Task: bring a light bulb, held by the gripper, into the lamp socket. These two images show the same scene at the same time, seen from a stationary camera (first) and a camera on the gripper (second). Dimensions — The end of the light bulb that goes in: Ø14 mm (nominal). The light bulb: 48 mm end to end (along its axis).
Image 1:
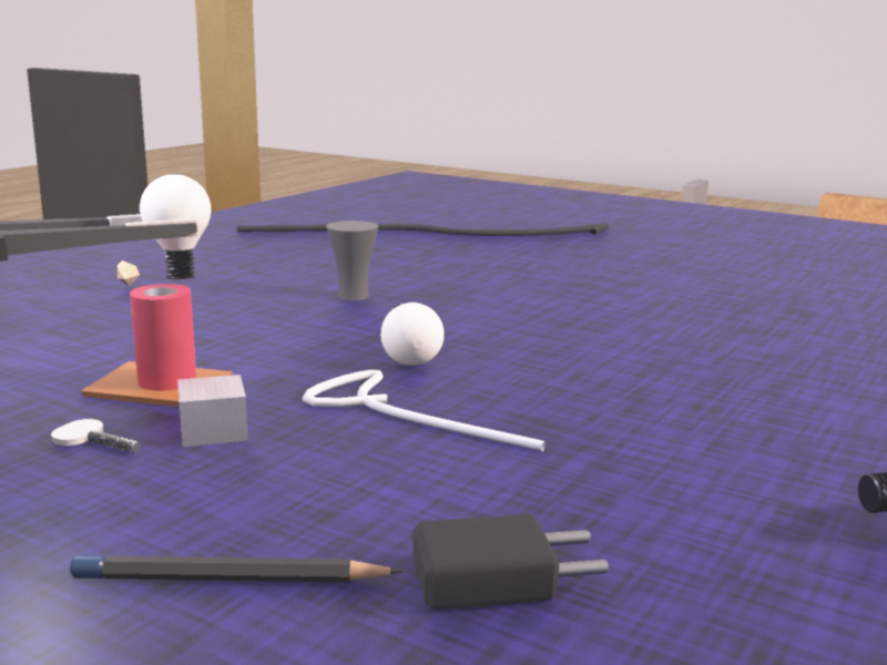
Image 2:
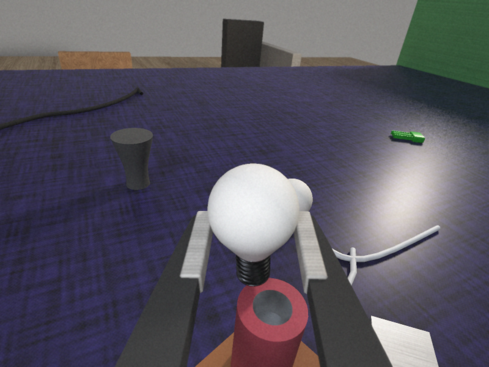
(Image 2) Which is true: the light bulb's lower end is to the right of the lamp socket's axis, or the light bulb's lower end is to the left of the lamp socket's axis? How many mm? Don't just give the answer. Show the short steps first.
Lower end at [253, 273], lamp socket at [272, 306]
Gap along the axis ≈ 3.5 mm
Pushed straight in, it lands at [252, 279]
Its miss has a component of 24.4 px to the left
Scale that way ≈ 2.54 px/mm
Offset = 24.4 / 2.54 = 9.6 mm
So: Left, 9.6 mm

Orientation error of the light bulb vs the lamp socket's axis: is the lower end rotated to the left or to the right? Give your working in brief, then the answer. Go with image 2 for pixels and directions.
Lower end at [253, 273]
30 mm back along its center line: [253, 214]
If it were straight, that would be at [261, 215]
The difference has a component of 8.2 px to the left
At about 2.82 px/mm, that's 8.2 / 2.82 = 2.9 mm
Its top leans asin(2.9 / 30) = 6° that way, so its lower end points to the right
So: Right

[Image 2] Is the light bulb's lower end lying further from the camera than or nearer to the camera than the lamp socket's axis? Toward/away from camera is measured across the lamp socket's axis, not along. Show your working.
Image 2: lower end at [253, 273], lamp socket at [272, 306]
Image 1: lower end at [181, 277], lamp socket at [160, 291]
Let g be the gap along the axis, d the offset away from image 2's camera, and s the offset to the right in image 2
s ≈ -9.6 mm
In image 2 it looks 10.1 mm out along the axis: 0.59 g + 0.8 d + 0.05 s = 10.1
In image 1 it looks 6.1 mm out along the axis: 0.97 g + 0.02 d - 0.26 s = 6.1
Solving: g = 3.5 mm, d = 10.6 mm
So: Further

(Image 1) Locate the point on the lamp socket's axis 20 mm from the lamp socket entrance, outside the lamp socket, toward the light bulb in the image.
[157, 249]

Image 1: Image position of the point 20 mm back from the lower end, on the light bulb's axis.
[177, 235]

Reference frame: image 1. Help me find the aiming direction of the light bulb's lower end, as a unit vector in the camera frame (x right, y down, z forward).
[0.02, 0.98, 0.21]

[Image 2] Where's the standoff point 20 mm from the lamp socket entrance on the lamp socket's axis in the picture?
[280, 270]

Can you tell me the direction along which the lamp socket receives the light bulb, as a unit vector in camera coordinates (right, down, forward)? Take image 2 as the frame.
[-0.08, 0.84, 0.53]

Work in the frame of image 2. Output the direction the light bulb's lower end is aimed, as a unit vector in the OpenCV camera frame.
[0.02, 0.86, 0.52]

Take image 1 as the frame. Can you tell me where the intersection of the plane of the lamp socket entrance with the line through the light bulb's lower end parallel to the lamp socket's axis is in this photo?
[181, 284]
